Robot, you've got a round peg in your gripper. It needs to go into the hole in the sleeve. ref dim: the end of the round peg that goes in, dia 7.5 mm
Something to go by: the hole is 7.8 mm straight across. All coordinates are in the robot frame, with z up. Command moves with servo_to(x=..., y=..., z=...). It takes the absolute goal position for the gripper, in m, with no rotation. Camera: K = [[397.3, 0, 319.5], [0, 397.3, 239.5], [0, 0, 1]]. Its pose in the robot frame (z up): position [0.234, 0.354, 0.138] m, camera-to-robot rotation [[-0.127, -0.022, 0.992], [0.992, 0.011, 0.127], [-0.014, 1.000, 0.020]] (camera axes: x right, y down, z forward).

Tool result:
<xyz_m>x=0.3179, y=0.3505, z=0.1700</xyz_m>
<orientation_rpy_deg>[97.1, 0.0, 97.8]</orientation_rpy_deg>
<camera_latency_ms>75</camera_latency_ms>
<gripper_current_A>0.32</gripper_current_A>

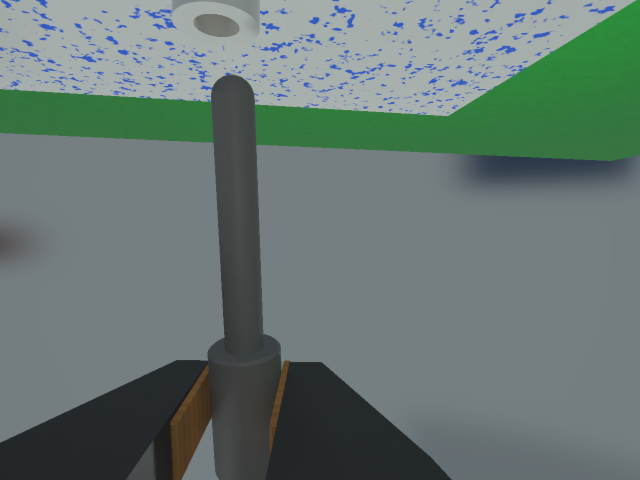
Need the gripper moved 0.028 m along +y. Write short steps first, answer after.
Now at x=0.3179, y=0.3505, z=0.1700
Move by x=0.0000, y=0.0280, z=0.0000
x: 0.3179 + 0.0000 = 0.3179
y: 0.3505 + 0.0280 = 0.3785
z: 0.1700 + 0.0000 = 0.1700
Answer: servo_to(x=0.3179, y=0.3785, z=0.1700)
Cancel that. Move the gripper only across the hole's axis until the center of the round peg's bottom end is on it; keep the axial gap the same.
servo_to(x=0.3181, y=0.3478, z=0.1700)
